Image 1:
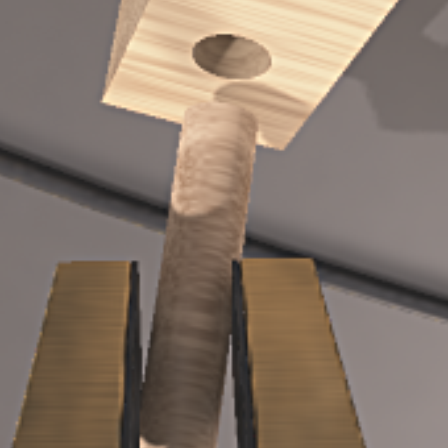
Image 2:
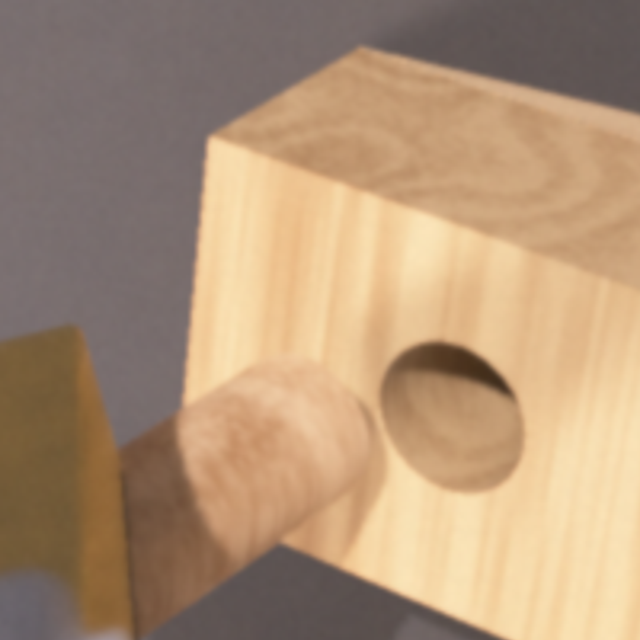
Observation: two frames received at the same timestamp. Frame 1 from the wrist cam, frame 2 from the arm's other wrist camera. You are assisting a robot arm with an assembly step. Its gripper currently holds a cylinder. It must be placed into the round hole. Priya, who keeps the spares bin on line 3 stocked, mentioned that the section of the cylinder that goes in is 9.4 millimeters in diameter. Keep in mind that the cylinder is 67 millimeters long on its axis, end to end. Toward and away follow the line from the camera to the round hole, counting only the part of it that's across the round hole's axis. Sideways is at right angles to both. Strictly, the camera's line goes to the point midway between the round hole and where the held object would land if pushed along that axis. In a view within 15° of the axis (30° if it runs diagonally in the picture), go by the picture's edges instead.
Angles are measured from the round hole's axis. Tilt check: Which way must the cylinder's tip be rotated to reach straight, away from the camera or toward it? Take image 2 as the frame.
The tip must be rotated 3° away from the camera.
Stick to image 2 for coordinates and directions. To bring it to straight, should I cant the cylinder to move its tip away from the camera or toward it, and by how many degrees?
Tip away from the camera, 3°
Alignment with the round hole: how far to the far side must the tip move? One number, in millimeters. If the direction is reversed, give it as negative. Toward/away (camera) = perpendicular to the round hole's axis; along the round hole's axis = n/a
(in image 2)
-6
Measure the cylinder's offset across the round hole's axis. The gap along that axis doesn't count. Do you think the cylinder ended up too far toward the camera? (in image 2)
No
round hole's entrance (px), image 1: [231, 57]
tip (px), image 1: [221, 120]
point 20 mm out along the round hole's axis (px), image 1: [210, 203]
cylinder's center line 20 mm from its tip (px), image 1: [200, 268]
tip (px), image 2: [302, 427]
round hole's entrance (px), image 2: [451, 418]
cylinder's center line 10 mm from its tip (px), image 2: [200, 495]
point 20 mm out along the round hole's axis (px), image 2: [269, 562]
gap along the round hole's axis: 4 mm
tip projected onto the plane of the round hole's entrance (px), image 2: [341, 398]
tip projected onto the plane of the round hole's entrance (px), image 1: [225, 89]
